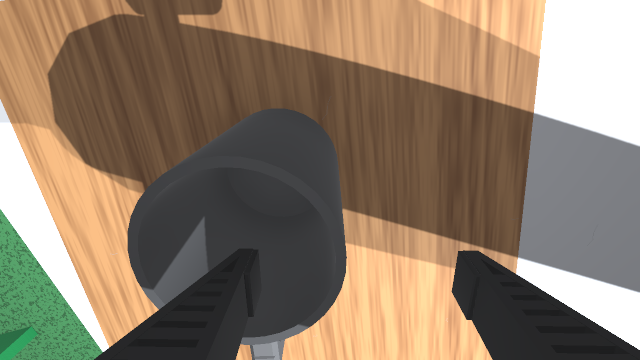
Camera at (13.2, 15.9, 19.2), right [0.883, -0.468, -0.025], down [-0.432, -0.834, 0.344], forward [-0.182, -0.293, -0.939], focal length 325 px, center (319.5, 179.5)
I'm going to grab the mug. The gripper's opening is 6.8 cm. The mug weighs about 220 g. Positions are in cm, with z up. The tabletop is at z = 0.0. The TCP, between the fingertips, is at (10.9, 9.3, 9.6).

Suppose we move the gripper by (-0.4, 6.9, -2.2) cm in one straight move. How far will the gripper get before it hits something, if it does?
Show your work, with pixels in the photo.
Path of the gripper's tip: (356, 270) to (255, 92)
Height above the table: 9.6 cm to 7.4 cm
After 3.0 cm, a finger hits the mug at (161, 191).
Answer: About 3.0 cm
